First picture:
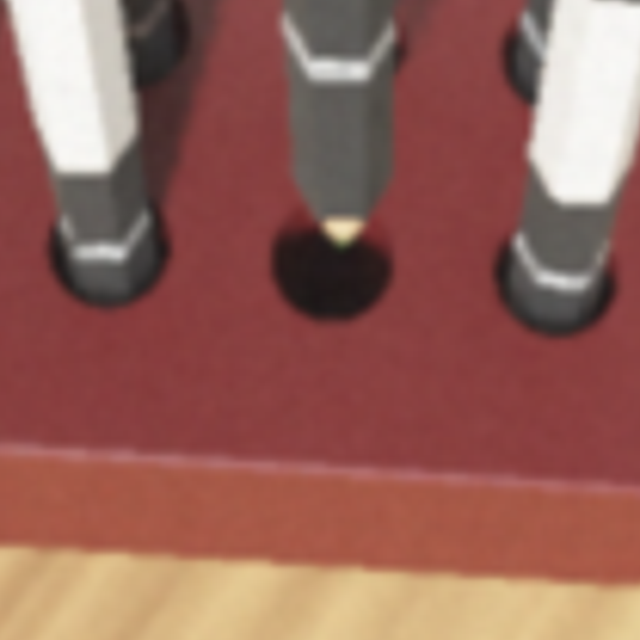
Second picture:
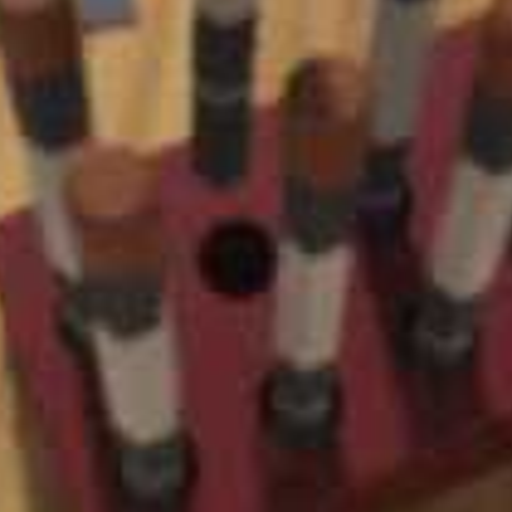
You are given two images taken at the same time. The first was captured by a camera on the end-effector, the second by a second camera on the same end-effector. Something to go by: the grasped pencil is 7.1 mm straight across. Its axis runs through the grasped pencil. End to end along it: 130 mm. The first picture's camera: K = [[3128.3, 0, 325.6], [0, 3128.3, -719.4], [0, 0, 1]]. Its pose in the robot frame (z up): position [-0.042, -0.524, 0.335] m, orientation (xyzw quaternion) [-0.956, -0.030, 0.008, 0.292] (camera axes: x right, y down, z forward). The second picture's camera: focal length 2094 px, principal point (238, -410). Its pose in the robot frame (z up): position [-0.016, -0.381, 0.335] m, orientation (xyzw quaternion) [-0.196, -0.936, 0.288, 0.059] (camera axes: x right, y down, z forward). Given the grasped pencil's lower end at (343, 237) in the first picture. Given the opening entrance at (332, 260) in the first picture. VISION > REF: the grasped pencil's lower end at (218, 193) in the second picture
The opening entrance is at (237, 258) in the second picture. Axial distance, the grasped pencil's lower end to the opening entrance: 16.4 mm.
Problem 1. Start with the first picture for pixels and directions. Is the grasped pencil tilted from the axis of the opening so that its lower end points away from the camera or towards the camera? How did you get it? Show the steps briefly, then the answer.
If it were straight, the grasped pencil would be seen about 17° from end-on
It's seen about 19° from end-on
Its top leans 19 - 17 = 2° away from the camera, so its lower end points towards the camera
Final answer: towards

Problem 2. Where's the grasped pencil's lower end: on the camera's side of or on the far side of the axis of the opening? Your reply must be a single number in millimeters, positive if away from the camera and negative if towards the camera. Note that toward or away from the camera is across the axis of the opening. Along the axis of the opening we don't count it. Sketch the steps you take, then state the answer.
The first picture: lower end at (343, 237), opening at (332, 260)
The second picture: lower end at (218, 193), opening at (237, 258)
Let g be the gap along the axis, d the offset away from the first picture's camera, and s the offset to the right in the first picture
s ≈ 0.9 mm
In the first picture it looks 1.7 mm out along the axis: 0.28 g + 0.96 d - 0.01 s = 1.7
In the second picture it looks 7.0 mm out along the axis: 0.28 g - 0.86 d - 0.42 s = 7.0
Solving: g = 16.8 mm, d = -3.1 mm
Final answer: -3.1

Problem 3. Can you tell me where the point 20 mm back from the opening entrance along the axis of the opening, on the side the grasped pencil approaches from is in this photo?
(333, 180)

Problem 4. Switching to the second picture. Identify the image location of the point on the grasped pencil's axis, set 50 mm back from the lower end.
(225, 32)

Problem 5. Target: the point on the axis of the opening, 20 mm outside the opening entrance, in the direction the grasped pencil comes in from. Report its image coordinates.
(237, 205)

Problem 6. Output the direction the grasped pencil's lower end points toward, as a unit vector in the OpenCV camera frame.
[-0.02, 0.54, 0.84]

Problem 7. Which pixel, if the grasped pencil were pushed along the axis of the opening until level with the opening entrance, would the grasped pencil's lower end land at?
(219, 238)

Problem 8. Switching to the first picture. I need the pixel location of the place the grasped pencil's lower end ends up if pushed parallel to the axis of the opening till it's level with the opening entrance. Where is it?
(342, 299)

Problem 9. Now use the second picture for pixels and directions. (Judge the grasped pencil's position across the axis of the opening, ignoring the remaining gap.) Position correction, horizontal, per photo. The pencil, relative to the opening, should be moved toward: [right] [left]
Right
